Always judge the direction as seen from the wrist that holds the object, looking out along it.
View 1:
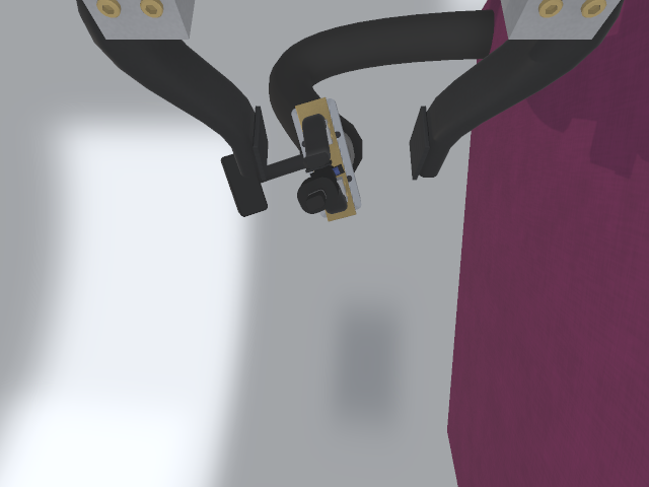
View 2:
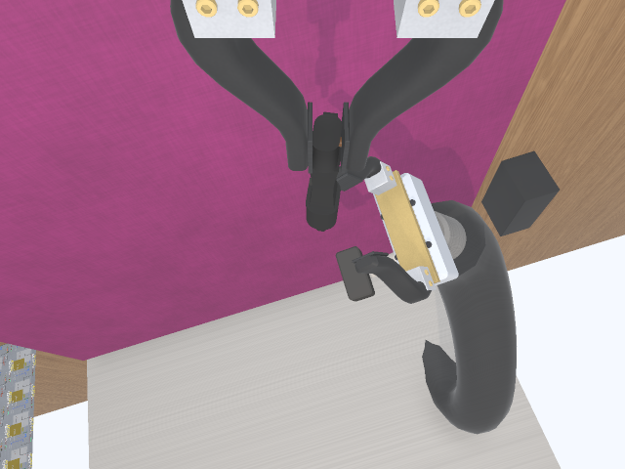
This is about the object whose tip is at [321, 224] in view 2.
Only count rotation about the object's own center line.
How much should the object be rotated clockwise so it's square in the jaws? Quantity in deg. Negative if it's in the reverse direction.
-8
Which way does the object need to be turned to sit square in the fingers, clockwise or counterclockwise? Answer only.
counterclockwise
